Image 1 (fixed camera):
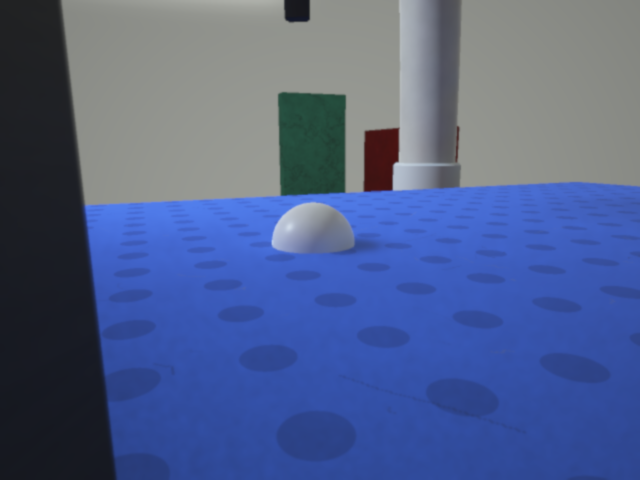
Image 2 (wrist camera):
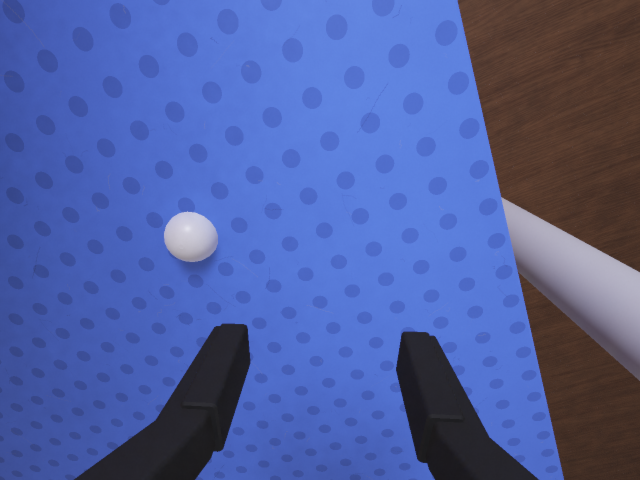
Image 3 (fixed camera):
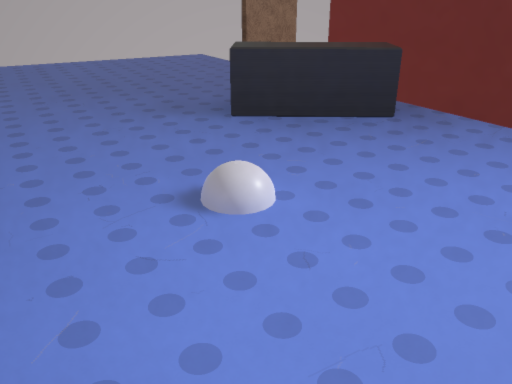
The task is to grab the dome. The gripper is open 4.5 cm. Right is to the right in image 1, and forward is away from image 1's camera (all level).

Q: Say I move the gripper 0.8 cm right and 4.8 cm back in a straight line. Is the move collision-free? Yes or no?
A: Yes
